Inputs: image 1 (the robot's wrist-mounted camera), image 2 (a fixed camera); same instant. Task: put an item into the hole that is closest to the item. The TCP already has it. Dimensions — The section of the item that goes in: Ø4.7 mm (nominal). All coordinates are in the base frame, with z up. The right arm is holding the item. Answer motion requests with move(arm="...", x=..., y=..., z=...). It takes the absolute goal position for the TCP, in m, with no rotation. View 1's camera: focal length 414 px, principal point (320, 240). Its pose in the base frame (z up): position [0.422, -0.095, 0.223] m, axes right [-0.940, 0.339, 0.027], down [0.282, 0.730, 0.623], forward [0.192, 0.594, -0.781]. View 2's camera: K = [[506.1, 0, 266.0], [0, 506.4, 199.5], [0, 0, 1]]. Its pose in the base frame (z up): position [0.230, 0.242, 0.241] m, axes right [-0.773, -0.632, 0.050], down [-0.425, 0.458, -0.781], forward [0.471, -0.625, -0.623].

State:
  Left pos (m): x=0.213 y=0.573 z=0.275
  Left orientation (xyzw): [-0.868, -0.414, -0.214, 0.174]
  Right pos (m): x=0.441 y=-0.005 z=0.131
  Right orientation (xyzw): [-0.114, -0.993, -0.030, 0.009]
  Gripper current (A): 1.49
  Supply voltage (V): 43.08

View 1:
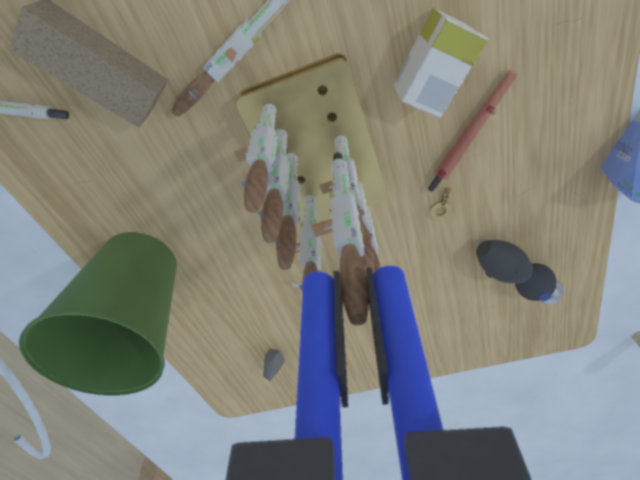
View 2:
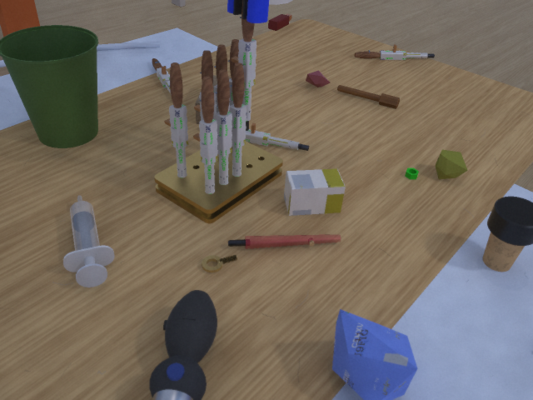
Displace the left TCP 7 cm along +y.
move(arm="left", x=0.213, y=0.643, z=0.275)
